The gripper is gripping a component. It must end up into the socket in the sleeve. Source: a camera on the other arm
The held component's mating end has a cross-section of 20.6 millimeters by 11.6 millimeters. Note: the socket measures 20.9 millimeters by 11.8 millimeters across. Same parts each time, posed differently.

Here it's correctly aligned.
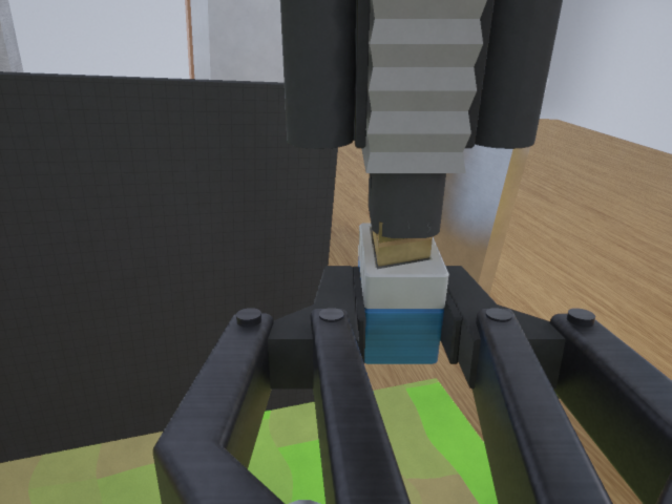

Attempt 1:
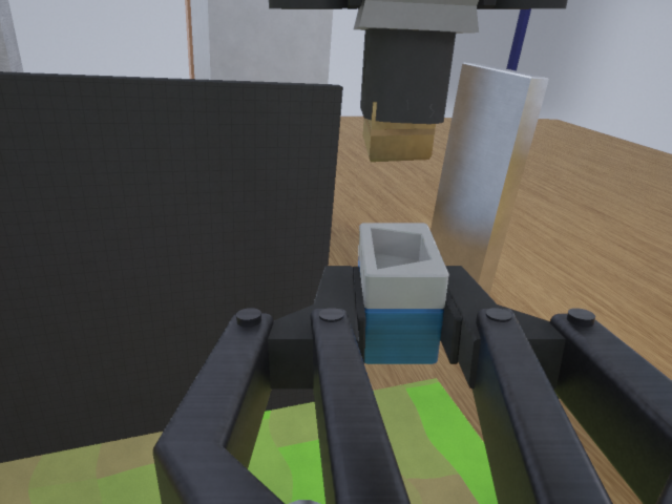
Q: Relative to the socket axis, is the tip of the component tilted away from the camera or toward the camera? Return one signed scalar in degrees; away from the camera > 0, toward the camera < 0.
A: -3.0
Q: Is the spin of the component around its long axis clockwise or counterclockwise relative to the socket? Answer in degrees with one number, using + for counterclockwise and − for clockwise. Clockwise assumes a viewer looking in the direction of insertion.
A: 0.0
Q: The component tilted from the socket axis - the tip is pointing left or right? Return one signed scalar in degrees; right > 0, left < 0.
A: -2.1
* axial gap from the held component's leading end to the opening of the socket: 23.0 mm

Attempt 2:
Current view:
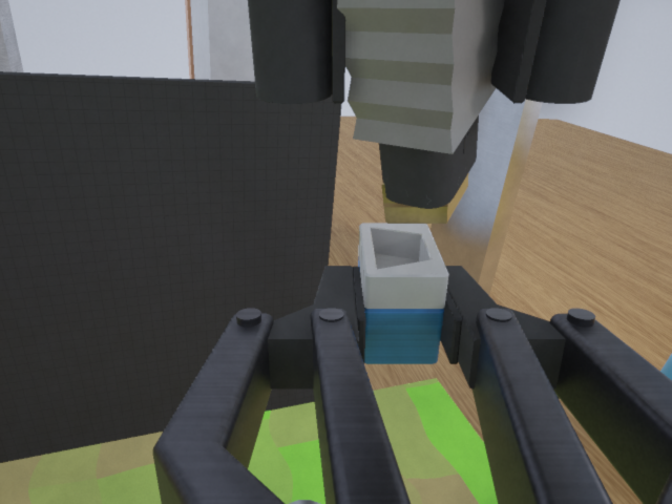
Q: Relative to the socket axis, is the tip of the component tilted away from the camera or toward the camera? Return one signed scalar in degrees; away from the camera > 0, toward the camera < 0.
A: 16.9
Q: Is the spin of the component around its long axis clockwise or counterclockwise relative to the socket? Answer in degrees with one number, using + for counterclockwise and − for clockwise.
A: -31.2
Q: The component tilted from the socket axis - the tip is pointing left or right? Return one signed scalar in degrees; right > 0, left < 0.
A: 5.9
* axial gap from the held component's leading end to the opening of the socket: 11.2 mm

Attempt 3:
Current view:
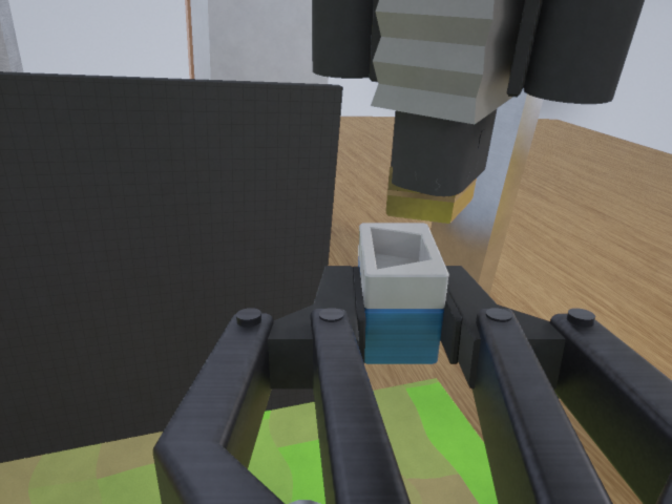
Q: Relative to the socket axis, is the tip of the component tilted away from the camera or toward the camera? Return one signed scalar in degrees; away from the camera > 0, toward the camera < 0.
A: 3.6
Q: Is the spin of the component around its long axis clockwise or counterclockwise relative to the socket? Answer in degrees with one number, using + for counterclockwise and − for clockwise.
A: -32.8
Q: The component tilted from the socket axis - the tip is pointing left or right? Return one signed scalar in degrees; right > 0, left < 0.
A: -1.8
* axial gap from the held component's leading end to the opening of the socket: 12.0 mm

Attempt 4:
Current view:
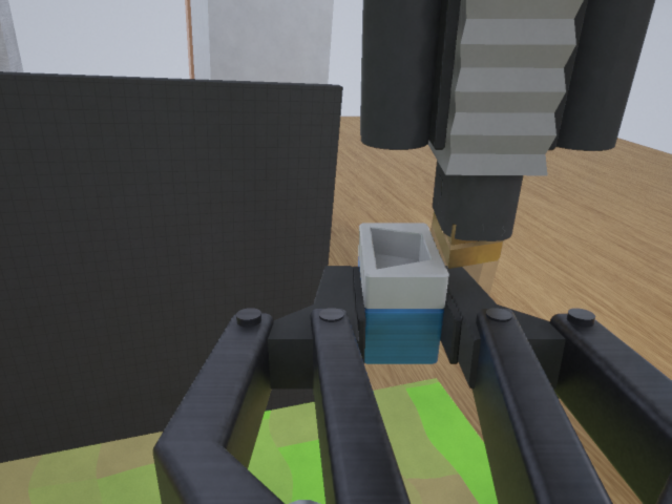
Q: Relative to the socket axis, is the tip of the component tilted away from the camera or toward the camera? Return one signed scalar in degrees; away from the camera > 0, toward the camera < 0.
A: 0.0
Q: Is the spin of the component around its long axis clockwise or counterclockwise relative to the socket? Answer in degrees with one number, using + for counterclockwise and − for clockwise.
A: -1.5
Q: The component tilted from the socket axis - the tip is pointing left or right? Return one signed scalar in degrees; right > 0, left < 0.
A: 0.0
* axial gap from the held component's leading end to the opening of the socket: 0.2 mm

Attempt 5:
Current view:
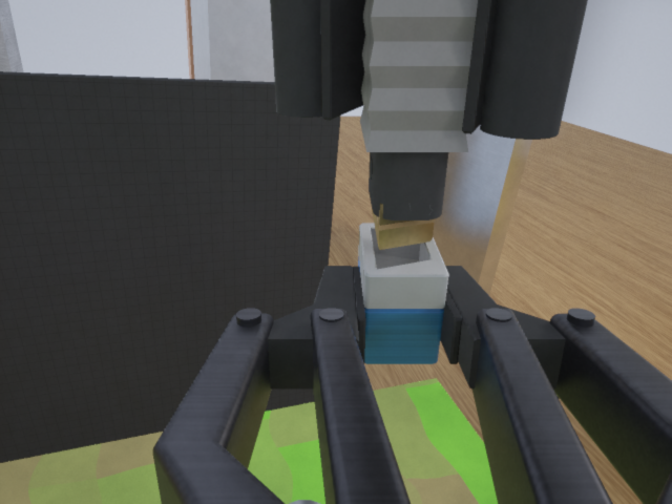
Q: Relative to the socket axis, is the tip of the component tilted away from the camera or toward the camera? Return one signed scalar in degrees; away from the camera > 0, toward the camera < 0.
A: 0.0
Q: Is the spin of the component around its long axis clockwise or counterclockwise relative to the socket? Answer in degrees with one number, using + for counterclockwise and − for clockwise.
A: 0.0
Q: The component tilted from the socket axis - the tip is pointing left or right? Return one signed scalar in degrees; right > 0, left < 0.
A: 0.0
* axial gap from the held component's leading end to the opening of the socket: 4.0 mm
